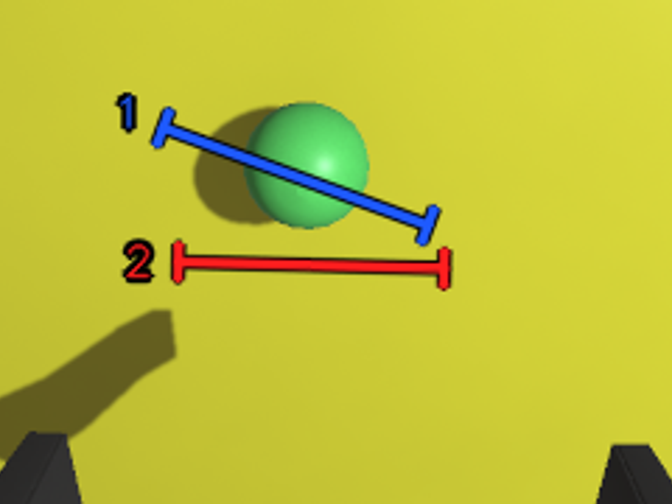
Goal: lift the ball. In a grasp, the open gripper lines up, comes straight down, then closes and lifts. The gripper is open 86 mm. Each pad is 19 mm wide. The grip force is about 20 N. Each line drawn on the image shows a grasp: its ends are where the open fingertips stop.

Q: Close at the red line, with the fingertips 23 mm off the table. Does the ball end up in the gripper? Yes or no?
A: No
